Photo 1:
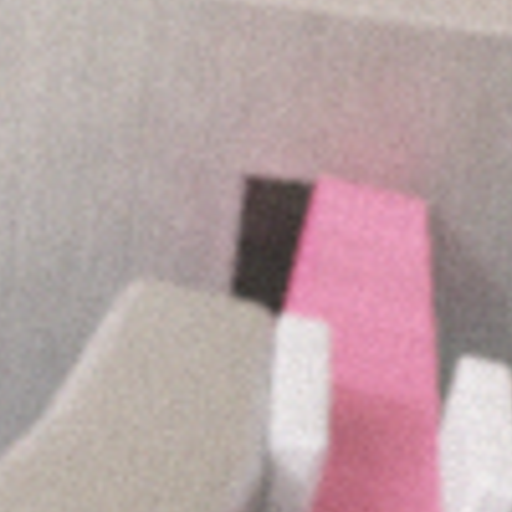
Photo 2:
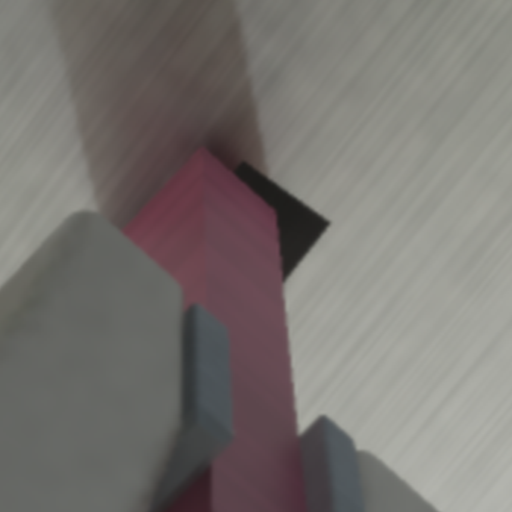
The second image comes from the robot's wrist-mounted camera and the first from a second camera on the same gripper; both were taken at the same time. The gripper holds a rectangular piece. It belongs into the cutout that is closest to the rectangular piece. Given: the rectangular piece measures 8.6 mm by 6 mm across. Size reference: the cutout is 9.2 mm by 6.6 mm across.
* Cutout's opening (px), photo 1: (292, 260)
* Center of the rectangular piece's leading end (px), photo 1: (353, 258)
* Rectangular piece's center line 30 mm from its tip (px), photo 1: (352, 443)
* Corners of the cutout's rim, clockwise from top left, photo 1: (244, 173), (361, 188), (340, 346), (224, 331)
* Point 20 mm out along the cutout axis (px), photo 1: (288, 350)
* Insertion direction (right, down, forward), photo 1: [-0.01, -0.32, 0.95]
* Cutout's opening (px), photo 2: (241, 250)
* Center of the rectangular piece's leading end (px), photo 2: (189, 229)
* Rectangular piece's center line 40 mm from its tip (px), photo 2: (193, 468)
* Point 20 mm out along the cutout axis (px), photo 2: (234, 377)
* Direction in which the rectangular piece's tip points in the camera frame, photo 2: [0.00, -0.38, 0.92]
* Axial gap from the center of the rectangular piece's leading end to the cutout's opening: 0.5 mm
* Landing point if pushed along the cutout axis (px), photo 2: (190, 226)
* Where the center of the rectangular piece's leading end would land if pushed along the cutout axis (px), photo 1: (353, 256)
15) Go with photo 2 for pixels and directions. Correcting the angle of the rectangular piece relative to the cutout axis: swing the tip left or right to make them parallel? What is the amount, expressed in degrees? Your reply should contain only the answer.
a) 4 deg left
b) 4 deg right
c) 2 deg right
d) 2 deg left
c
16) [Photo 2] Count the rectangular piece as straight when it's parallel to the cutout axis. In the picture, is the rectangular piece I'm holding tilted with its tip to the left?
Yes
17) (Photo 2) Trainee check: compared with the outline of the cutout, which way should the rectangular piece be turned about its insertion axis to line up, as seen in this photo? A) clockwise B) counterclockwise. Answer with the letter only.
B
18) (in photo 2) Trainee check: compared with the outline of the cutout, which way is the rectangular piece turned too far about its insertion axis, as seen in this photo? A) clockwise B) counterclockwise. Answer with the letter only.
A
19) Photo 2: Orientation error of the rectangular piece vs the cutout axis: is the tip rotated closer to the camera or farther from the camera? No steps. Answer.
Farther
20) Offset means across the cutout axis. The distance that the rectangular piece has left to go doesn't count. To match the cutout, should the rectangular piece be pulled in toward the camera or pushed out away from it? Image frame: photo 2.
Pushed out
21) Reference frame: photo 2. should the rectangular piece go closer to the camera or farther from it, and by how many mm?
farther from the camera, 1.2 mm
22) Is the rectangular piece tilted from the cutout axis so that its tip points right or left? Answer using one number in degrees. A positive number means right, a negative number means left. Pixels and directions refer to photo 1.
0
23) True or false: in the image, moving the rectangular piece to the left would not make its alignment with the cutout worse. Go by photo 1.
True
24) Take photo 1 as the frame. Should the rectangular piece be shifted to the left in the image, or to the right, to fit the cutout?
It should be shifted to the left.
